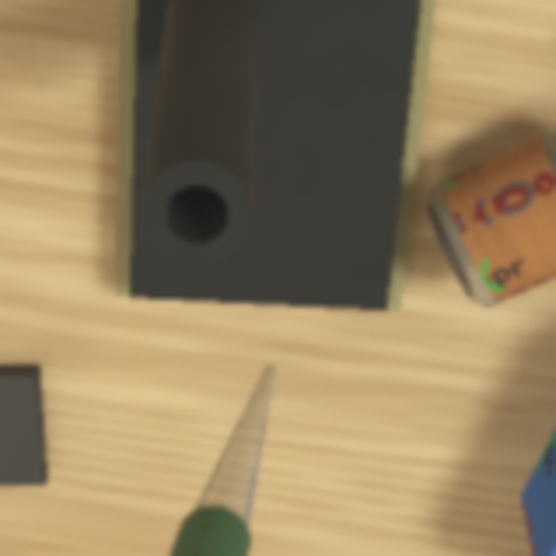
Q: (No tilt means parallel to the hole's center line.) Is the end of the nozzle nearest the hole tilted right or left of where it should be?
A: right
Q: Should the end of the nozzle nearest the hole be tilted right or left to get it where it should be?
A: left
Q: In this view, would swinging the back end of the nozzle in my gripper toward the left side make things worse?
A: Yes
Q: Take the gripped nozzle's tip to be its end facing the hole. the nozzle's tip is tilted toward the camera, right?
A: no
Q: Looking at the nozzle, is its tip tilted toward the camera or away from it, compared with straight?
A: away
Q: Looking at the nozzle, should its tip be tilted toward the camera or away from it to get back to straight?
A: toward
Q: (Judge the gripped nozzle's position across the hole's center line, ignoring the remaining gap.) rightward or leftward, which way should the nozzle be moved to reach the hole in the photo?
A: leftward
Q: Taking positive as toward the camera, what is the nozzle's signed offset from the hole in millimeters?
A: -16.0 mm
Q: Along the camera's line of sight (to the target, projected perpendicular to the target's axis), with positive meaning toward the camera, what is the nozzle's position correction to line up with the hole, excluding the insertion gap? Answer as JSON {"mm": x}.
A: {"mm": 16.0}
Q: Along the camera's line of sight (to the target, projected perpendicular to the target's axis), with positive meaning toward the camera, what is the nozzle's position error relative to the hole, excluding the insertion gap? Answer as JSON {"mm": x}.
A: {"mm": -16.0}
